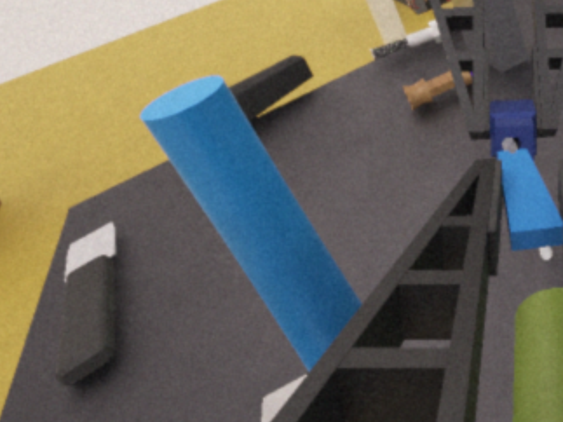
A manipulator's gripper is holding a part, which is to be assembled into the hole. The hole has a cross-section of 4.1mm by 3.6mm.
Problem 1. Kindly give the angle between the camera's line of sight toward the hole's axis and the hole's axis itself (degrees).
17
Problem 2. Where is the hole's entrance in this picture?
[514, 143]
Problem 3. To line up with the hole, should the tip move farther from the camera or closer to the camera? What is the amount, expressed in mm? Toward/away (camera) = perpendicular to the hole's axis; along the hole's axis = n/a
1 mm farther
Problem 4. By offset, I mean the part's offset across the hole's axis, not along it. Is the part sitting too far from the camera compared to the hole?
No
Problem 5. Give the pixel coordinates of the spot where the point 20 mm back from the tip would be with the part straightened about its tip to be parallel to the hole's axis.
[510, 167]
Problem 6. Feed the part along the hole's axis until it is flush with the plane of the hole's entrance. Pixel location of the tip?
[508, 141]
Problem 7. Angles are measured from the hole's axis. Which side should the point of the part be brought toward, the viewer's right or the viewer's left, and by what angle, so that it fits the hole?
The viewer's right, 6°
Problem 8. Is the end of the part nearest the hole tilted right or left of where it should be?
left
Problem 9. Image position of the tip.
[508, 142]
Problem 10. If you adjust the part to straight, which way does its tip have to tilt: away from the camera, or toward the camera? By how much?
Away from the camera, 11 degrees
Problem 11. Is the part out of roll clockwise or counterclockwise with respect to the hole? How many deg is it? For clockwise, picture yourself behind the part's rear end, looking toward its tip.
Can't tell exactly from this view: somewhere between 15° clockwise and 17° counterclockwise. I'd look again from closer, or from another side.
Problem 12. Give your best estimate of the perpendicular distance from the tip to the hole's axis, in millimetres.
2
